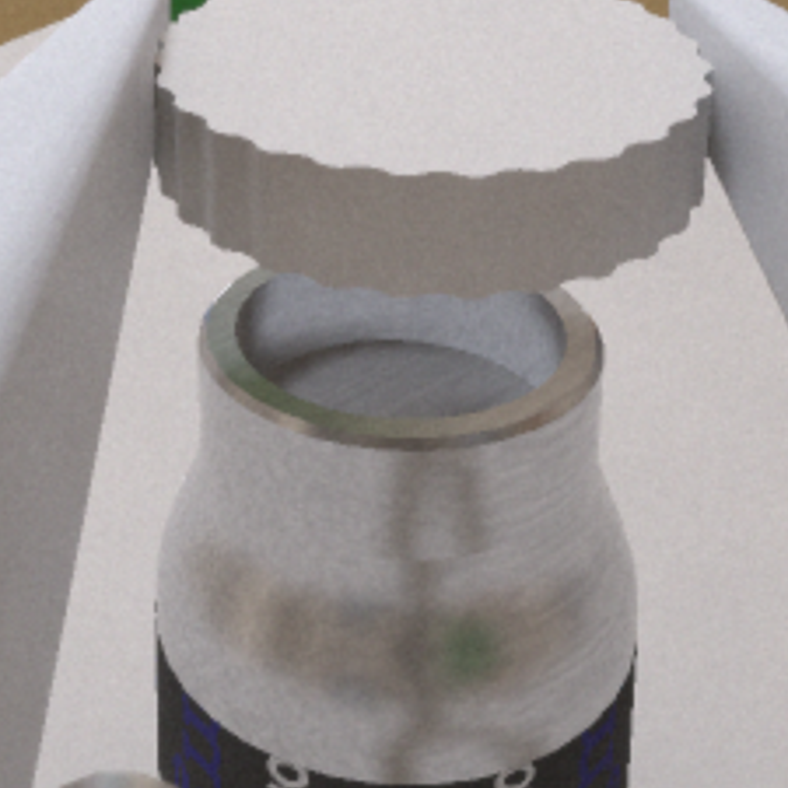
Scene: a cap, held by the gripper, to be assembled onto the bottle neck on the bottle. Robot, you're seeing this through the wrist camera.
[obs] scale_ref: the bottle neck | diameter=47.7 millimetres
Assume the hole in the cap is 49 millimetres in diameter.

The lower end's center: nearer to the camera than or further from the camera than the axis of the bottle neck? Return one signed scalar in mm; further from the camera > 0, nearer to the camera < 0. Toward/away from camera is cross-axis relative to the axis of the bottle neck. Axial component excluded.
-17.9
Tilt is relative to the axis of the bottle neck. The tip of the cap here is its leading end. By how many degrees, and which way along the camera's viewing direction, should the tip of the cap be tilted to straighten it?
3° toward the camera
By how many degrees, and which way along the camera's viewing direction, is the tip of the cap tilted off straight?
3° away from the camera
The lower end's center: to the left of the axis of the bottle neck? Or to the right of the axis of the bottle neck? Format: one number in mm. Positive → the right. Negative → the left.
2.4
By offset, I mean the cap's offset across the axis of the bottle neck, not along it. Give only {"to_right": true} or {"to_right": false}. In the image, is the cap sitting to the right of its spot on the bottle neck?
{"to_right": true}
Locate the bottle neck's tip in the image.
x=399, y=325
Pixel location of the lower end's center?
x=426, y=154
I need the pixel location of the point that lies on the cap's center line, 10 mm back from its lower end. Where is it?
x=428, y=63
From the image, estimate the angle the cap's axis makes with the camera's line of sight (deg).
64
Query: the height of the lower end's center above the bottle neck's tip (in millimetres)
29.2
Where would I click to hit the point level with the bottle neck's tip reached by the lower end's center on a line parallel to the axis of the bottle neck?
x=419, y=411
